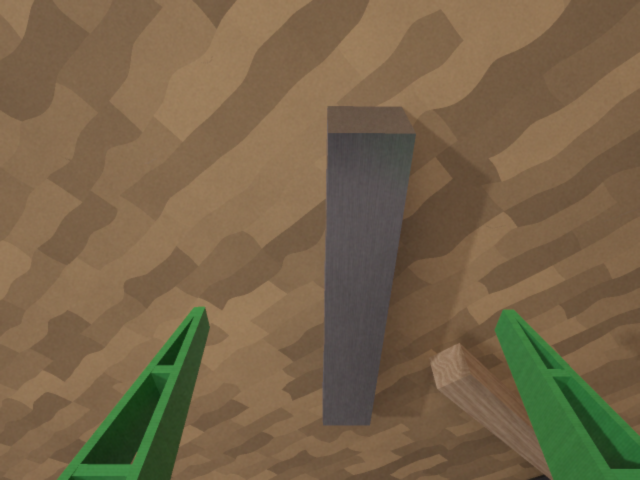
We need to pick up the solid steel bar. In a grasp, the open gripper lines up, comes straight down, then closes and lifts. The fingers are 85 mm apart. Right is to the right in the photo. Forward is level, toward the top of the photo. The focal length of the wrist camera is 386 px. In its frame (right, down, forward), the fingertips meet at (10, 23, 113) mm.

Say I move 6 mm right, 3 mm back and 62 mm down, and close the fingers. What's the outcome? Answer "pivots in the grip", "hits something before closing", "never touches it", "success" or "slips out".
pivots in the grip

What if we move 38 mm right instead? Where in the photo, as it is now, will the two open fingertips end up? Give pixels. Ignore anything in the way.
(338, 317) and (629, 320)

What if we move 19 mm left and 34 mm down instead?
(178, 247) and (413, 249)

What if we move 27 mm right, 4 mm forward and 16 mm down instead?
(302, 270) and (568, 272)

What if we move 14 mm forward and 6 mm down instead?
(204, 268) and (503, 271)

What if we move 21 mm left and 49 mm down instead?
(183, 223) and (399, 225)

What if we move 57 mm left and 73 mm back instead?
(97, 440) and (307, 442)

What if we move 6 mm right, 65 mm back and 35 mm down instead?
(262, 355) and (445, 357)
